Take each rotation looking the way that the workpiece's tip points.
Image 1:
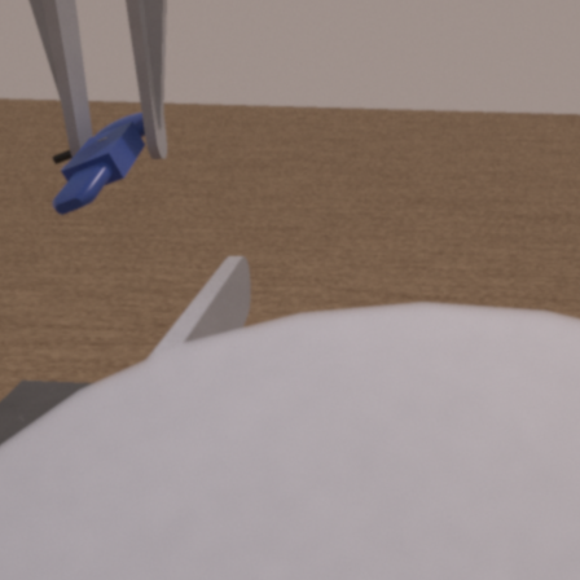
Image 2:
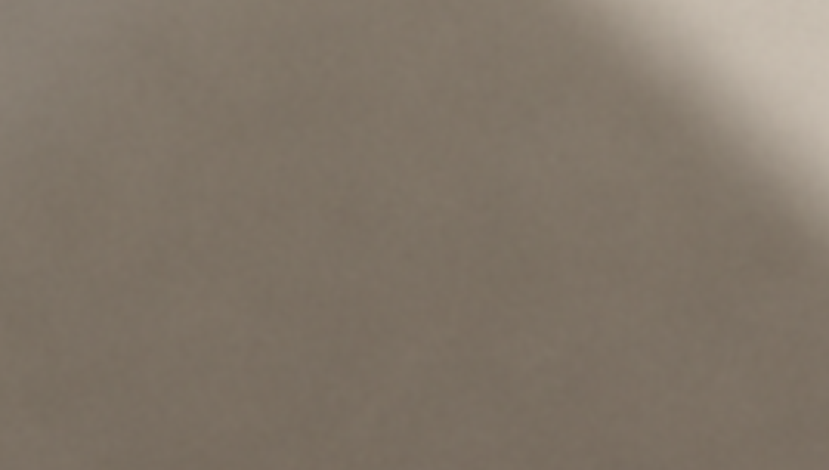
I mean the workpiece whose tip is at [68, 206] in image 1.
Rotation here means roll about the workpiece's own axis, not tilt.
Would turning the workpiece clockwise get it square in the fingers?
No
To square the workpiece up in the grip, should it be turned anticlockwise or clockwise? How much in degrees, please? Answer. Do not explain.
Anticlockwise, 17.3°
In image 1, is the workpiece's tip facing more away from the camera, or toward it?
Toward
